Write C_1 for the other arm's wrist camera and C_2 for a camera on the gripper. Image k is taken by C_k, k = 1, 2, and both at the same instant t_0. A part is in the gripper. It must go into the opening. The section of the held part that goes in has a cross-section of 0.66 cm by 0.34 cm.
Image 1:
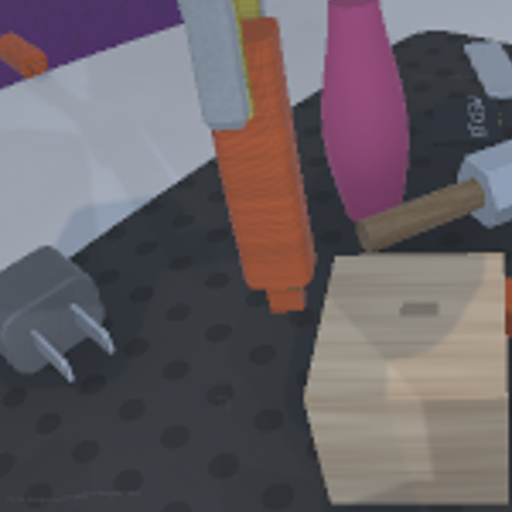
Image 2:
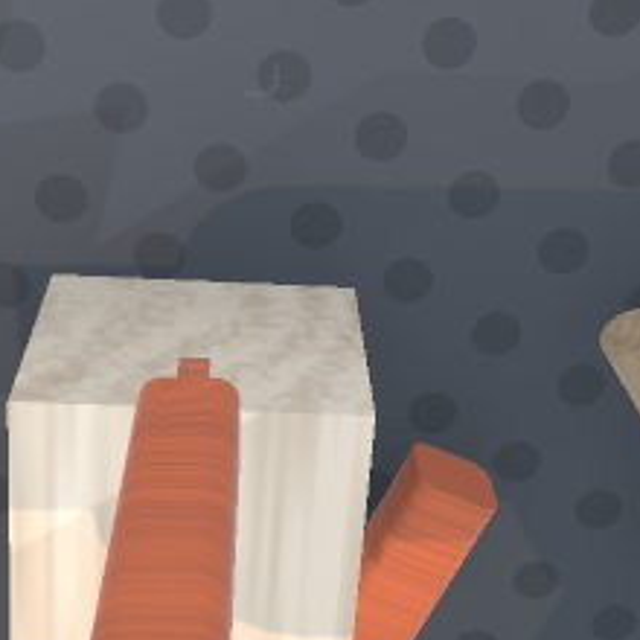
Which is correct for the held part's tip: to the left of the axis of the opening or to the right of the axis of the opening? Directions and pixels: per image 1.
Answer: left
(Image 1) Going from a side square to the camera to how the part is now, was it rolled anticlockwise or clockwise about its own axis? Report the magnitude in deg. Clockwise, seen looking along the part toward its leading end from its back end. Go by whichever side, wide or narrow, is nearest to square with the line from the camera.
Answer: Can't tell exactly from this view: probably between 40° clockwise and 3° clockwise. A closer look or another angle would help.
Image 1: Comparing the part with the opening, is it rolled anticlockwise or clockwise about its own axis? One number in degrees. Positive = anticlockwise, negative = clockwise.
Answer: 2
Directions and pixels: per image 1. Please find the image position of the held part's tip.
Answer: (289, 305)
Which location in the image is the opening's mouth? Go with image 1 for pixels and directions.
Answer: (420, 308)
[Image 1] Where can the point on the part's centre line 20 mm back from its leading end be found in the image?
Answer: (271, 223)
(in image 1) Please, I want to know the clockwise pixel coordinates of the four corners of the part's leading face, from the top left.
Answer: (274, 300), (306, 299), (304, 311), (271, 312)
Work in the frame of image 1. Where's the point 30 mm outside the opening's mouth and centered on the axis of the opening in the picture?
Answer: (408, 180)
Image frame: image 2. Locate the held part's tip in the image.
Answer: (194, 382)
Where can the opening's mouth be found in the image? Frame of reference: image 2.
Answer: (214, 549)
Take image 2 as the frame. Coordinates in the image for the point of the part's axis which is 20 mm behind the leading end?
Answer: (181, 498)
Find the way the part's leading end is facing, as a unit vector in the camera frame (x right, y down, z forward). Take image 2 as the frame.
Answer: [-0.01, -0.31, 0.95]
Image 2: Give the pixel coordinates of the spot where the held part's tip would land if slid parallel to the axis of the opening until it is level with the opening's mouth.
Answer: (196, 364)
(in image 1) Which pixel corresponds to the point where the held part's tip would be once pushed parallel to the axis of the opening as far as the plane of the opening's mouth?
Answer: (292, 320)
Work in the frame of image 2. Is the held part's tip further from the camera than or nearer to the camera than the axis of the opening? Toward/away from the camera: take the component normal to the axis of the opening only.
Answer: nearer
